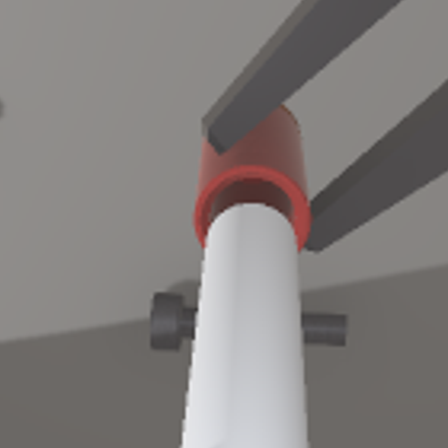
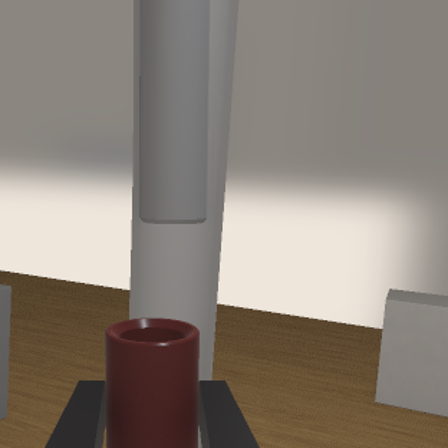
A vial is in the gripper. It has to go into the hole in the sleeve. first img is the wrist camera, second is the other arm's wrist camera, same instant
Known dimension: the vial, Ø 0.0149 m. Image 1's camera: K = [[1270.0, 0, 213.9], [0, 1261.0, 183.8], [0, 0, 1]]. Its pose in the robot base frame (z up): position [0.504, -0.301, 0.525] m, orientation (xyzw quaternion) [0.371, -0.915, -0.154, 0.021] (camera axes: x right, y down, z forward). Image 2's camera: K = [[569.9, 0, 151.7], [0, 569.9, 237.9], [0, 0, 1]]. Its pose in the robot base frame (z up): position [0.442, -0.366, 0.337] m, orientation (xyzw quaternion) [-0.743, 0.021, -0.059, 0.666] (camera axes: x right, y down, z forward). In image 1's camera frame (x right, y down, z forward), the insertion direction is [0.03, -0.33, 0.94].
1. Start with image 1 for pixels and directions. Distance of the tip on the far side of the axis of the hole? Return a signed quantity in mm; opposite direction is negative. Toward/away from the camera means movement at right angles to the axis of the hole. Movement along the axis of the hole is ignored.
-6

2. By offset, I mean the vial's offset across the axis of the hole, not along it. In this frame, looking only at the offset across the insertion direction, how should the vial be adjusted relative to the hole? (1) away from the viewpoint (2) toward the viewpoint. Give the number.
1

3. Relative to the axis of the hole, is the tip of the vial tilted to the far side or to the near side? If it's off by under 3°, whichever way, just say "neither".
neither

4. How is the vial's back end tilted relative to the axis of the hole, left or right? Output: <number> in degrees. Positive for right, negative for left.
-1

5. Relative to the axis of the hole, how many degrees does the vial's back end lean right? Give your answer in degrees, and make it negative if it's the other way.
-1
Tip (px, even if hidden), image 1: (251, 243)
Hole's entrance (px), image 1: (252, 221)
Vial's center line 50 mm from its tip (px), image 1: (246, 390)
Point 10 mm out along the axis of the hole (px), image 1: (252, 241)
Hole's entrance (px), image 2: (152, 329)
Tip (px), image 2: (173, 221)
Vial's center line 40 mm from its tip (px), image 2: (174, 33)
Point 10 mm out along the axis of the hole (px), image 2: (152, 287)
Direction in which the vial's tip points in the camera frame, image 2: [0.00, 0.99, 0.11]
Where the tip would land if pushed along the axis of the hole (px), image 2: (172, 334)
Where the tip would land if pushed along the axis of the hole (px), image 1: (251, 191)
